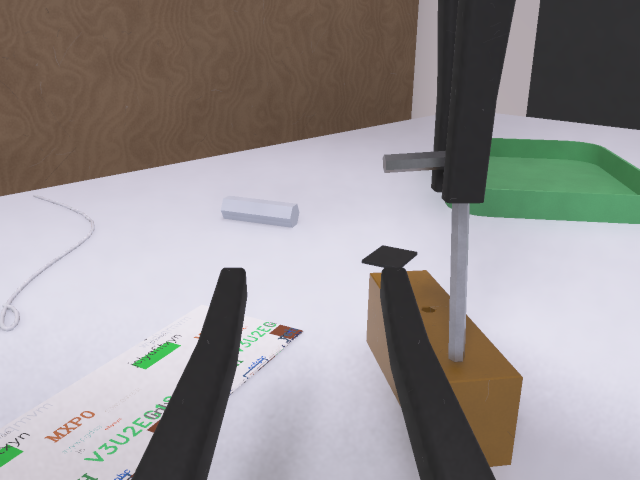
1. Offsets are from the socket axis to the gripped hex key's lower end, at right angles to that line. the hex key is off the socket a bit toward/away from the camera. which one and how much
toward, 40.6 mm
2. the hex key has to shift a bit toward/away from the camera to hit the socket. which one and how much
away, 40.6 mm
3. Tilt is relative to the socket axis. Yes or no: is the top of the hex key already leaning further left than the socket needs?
yes
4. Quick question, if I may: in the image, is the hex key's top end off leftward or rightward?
It is off 4° leftward.
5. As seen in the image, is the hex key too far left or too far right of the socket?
Too far right
